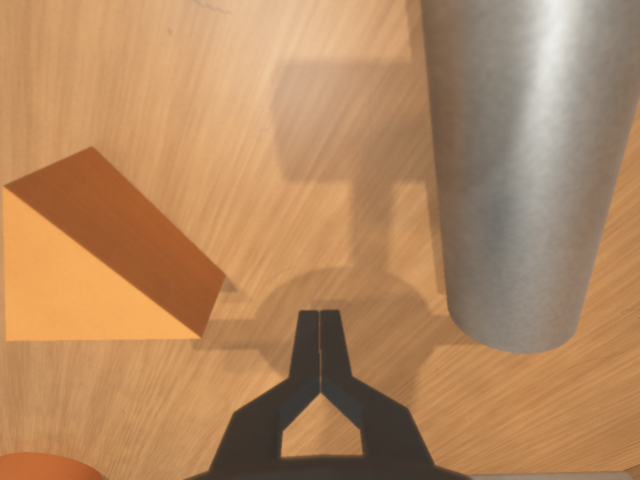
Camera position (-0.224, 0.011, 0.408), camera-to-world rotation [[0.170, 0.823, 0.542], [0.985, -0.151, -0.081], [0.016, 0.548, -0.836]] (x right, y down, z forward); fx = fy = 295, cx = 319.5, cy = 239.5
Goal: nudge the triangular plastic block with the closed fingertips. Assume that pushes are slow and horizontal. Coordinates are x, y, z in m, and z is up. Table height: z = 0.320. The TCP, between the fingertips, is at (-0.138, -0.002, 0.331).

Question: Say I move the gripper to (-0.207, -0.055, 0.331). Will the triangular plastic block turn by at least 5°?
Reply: Yes.

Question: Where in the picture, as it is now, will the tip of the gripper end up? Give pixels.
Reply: (83, 173)

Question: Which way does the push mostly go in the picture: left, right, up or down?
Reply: left

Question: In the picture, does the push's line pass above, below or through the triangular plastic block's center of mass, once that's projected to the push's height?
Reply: Above it
